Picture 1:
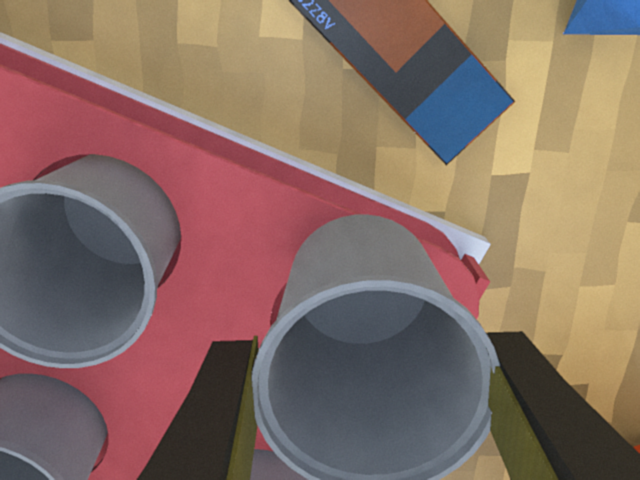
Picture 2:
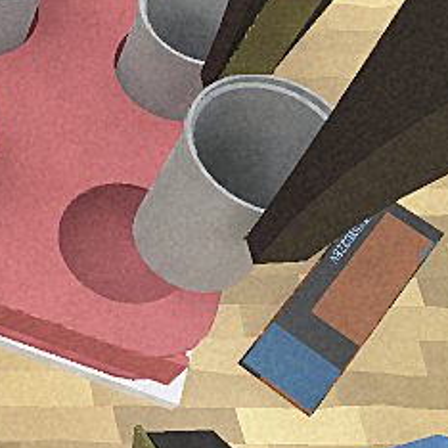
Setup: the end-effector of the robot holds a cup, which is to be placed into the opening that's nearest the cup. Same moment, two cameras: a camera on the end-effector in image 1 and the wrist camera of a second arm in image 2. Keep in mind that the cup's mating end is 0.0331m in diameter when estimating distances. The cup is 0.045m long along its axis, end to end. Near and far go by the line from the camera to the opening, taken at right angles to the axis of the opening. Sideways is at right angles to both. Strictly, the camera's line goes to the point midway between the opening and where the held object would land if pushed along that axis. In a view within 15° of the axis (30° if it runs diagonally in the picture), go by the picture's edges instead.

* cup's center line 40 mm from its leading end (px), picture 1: (373, 377)

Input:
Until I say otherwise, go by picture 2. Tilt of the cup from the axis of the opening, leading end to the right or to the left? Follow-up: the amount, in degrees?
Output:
left, 1 degree
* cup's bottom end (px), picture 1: (361, 282)
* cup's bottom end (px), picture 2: (193, 237)
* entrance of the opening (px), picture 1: (344, 325)

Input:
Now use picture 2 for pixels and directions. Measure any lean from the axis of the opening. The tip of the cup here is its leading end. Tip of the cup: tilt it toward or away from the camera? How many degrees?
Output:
Away, 3°

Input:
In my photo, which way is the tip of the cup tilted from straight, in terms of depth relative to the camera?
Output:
Toward the camera
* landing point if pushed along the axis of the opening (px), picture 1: (358, 269)
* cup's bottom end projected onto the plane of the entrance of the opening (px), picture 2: (183, 250)
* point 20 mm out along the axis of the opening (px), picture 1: (348, 370)
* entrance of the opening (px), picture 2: (126, 241)
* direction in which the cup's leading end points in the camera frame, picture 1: [0.02, -0.33, 0.94]

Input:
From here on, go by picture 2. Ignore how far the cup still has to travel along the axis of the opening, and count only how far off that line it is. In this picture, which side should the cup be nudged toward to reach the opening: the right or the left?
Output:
It should be nudged toward the left.

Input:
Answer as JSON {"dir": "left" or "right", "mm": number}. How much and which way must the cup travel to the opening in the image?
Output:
{"dir": "left", "mm": 14}
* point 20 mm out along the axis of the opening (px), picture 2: (149, 206)
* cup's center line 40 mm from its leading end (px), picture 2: (262, 155)

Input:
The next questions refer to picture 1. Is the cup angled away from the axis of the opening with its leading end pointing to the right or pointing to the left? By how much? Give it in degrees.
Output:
right, 1 degree
